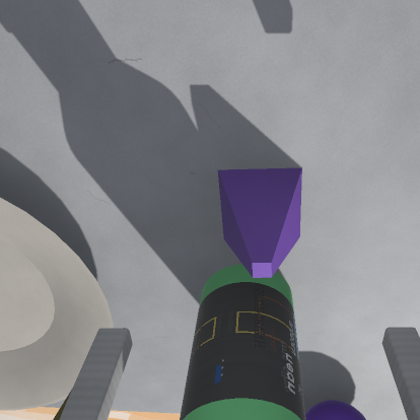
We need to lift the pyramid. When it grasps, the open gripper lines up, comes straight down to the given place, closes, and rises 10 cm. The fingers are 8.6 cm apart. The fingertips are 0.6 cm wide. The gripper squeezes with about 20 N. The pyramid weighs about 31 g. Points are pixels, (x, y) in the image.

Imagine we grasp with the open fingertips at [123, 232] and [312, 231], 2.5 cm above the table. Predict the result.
It's held firmly, and lifts cleanly.
